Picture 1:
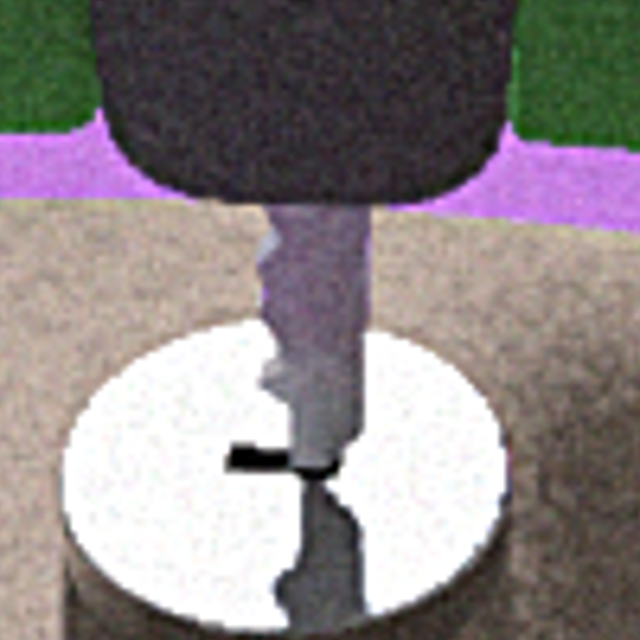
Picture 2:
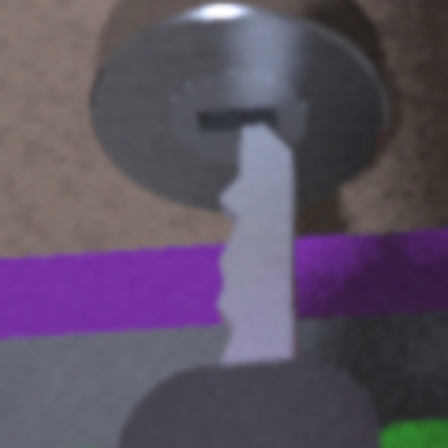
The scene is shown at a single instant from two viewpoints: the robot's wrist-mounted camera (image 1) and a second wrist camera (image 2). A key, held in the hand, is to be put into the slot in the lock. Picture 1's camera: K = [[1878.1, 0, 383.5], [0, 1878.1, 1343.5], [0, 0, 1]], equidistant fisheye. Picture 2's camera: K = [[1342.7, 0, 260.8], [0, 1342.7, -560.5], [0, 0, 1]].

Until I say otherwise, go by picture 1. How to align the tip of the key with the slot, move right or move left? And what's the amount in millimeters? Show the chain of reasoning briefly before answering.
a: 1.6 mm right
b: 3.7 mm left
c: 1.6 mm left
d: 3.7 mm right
Tip at (310, 455), slot at (284, 461)
Gap along the axis ≈ 1.3 mm
Pushed straight in, it lands at (310, 469)
Its miss has a component of 25.7 px right
Scale that way ≈ 16.27 px/mm
Offset = 25.7 / 16.27 = 1.6 mm
So: c
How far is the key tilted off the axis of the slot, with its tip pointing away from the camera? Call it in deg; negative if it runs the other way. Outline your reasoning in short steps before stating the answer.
If it were straight, the key would be seen about 45° from end-on
It's seen about 45° from end-on
Its back end leans 45 - 45 = 0°
So: 0
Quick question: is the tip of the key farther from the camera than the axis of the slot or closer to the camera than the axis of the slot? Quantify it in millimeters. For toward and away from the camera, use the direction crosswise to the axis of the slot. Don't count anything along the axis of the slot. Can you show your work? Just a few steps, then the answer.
Picture 1: tip at (310, 455), slot at (284, 461)
Picture 2: tip at (256, 134), slot at (237, 118)
Let g be the gap along the axis, d the offset away from picture 1's camera, and s the offset to the right in picture 1
s ≈ 1.6 mm
In picture 1 it looks 0.3 mm out along the axis: 0.7 g + 0.71 d - 0.01 s = 0.3
In picture 2 it looks 1.2 mm out along the axis: 0.79 g - 0.58 d - 0.17 s = 1.2
Solving: g = 1.3 mm, d = -0.8 mm
So: 0.8 mm closer
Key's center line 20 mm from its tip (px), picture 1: (306, 202)
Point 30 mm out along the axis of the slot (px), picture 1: (273, 65)
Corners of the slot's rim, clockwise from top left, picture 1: (227, 442), (347, 449), (342, 482), (221, 474)
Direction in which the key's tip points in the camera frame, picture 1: [-0.02, 0.31, 0.95]
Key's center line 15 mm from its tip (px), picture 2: (253, 297)
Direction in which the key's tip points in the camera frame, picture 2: [0.01, -0.43, 0.90]
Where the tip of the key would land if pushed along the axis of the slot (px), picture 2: (256, 122)
